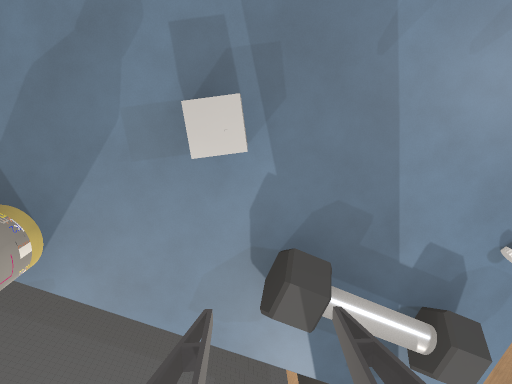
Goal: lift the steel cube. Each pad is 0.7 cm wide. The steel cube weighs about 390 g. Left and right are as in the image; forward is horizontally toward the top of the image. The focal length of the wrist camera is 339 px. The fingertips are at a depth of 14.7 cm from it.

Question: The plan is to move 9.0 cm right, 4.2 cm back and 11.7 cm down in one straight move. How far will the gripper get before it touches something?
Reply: About 10.9 cm
